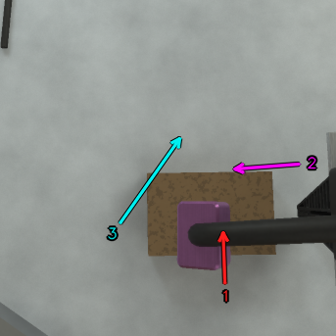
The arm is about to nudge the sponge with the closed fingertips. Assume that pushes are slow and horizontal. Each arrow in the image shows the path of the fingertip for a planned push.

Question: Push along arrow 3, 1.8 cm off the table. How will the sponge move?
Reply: It slides, and turns clockwise by about 30° (seen from above).
